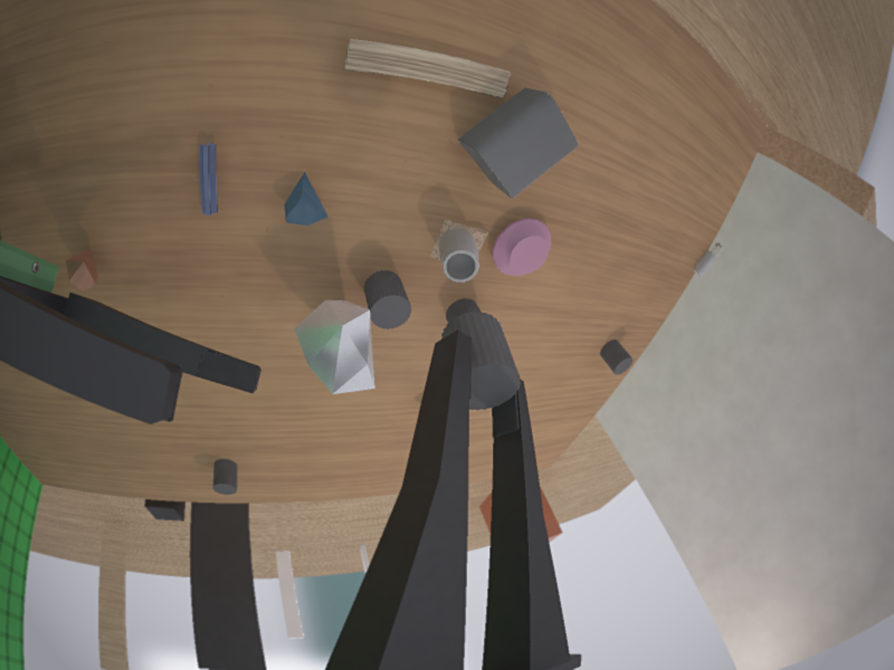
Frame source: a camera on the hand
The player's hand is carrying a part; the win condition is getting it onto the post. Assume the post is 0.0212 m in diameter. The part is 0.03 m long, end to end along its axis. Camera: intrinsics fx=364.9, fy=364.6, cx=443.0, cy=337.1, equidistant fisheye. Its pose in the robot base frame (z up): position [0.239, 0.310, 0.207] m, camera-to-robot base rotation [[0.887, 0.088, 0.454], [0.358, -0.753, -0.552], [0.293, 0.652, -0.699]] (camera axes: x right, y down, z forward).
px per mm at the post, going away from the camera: 1.5
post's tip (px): [460, 266]
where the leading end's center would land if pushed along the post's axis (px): [460, 266]
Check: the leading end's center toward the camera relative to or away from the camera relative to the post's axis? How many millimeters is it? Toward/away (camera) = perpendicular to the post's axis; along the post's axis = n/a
0 mm
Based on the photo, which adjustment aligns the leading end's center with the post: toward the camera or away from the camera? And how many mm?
0 mm
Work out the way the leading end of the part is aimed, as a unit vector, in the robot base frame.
[0.16, 0.05, -0.99]
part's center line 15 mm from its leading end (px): [478, 360]
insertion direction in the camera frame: [-0.03, -0.60, 0.80]
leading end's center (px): [471, 335]
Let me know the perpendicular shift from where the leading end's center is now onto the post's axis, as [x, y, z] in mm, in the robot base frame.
[0.1, 0.1, 0.0]
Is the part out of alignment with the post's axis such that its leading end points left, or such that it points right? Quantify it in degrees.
5 deg left
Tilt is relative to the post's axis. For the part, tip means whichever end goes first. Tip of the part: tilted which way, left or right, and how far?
5° to the left
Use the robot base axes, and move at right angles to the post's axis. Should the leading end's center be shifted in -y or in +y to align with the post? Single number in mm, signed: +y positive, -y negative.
0
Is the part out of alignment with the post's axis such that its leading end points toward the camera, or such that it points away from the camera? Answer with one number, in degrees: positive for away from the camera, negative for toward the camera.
-6
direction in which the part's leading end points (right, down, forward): [-0.13, -0.67, 0.73]
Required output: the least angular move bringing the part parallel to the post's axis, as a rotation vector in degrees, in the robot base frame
[-3, -7, -1]
